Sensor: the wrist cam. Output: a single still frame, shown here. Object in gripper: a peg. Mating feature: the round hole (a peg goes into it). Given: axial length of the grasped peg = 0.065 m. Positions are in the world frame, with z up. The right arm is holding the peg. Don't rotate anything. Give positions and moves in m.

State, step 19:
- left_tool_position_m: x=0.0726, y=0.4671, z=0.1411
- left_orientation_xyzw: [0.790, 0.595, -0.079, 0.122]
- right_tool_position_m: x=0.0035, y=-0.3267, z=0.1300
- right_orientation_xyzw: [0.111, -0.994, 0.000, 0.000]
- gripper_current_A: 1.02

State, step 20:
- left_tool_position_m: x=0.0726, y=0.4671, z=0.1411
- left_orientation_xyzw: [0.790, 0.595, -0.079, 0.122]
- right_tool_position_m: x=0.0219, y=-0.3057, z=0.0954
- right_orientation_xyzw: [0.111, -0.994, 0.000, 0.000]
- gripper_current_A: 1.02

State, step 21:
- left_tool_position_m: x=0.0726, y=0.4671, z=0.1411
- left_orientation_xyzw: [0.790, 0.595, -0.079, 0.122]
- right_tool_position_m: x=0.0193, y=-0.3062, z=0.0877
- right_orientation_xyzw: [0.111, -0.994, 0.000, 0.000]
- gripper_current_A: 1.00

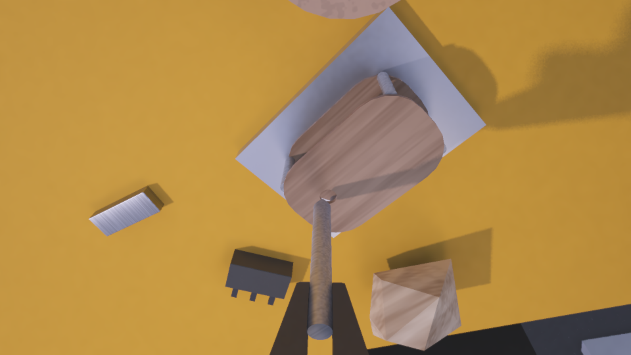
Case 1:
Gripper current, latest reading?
1.00 A
